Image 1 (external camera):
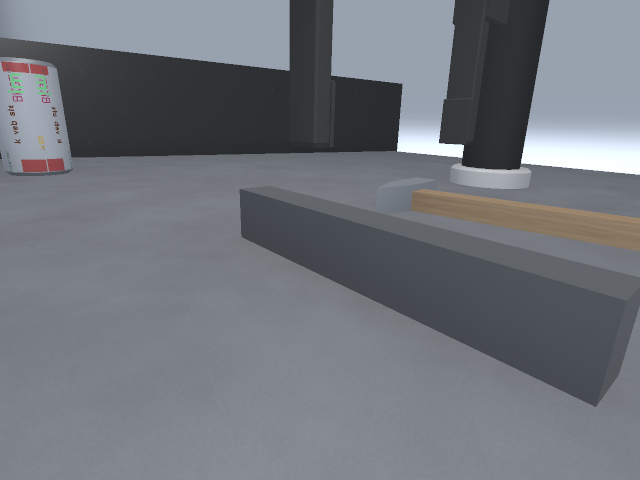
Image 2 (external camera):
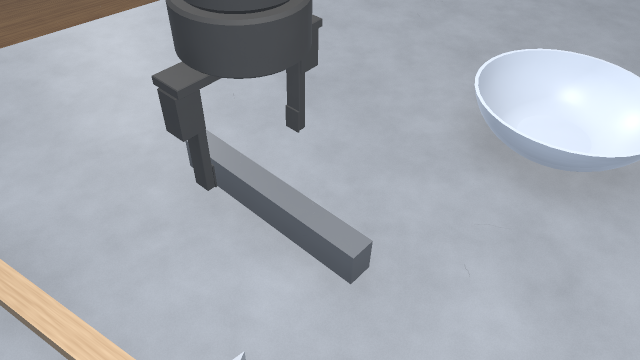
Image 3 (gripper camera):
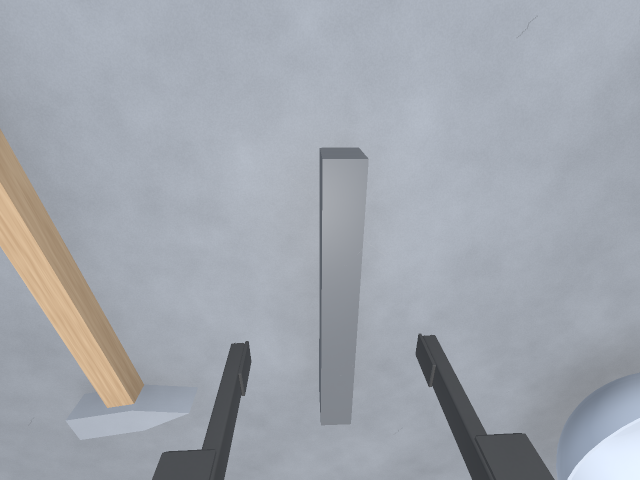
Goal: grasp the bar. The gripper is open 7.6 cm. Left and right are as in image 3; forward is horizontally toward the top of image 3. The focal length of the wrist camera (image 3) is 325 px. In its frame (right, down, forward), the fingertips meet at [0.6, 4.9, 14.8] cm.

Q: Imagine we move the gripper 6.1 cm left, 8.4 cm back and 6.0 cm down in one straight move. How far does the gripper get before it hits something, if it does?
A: About 5.8 cm

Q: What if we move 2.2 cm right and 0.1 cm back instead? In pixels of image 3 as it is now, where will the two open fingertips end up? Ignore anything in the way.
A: [298, 351] and [461, 344]

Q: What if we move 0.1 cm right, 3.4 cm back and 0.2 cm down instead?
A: [259, 398] and [409, 391]

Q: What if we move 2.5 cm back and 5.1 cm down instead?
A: [266, 321] and [386, 316]
